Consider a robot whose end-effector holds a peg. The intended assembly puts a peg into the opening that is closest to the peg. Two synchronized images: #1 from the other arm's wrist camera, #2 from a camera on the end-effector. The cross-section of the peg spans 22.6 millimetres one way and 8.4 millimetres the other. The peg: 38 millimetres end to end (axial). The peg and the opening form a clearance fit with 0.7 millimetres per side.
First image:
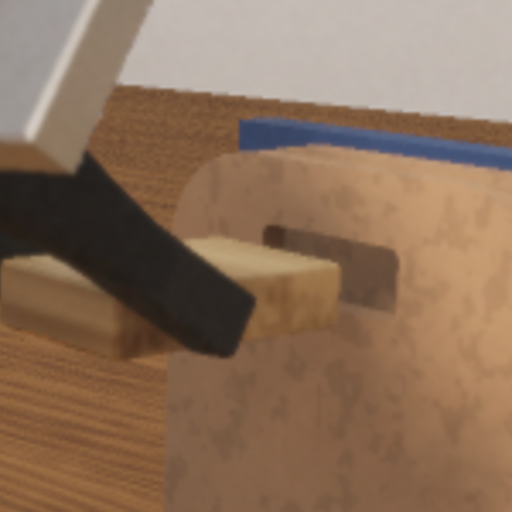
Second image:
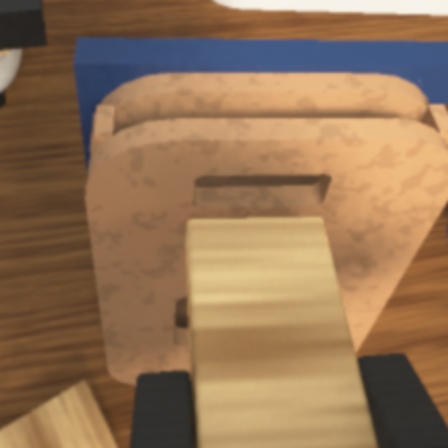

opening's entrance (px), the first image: (327, 271)
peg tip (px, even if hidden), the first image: (276, 280)
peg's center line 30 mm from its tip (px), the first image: (103, 302)
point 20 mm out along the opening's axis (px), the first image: (218, 290)
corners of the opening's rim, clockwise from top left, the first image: (262, 222), (399, 249), (396, 324), (260, 292)
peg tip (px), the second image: (252, 229)
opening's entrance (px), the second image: (261, 191)
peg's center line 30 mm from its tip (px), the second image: (280, 427)
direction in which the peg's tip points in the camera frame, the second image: [-0.08, -0.67, 0.73]
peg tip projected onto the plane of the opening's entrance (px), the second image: (248, 194)
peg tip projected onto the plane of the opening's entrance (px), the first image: (313, 274)
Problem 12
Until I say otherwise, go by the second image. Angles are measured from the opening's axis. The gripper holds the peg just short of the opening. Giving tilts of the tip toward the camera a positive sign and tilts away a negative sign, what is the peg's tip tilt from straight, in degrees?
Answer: -2°
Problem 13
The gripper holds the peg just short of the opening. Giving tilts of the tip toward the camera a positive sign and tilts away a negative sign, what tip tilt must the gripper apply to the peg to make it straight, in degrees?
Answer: +2°
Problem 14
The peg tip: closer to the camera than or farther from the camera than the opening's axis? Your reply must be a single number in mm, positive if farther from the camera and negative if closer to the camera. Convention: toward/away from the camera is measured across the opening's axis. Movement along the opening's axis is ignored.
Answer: 0.2
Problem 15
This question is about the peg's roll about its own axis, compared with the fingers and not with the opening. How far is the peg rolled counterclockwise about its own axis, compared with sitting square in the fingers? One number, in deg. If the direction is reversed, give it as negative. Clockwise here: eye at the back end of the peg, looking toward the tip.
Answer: -5
